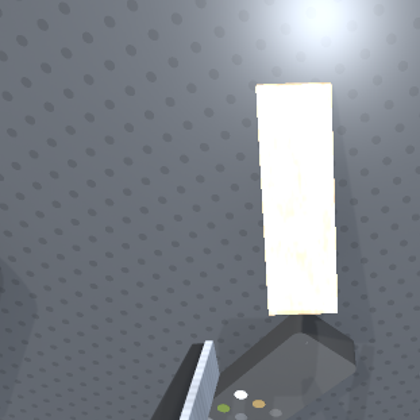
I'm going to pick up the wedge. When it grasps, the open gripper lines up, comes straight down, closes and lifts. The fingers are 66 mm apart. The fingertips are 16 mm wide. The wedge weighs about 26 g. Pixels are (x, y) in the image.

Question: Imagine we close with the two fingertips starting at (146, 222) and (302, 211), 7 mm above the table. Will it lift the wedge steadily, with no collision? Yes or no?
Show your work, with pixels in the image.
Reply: Way in: a finger hits the wedge at (302, 253).
Answer: No
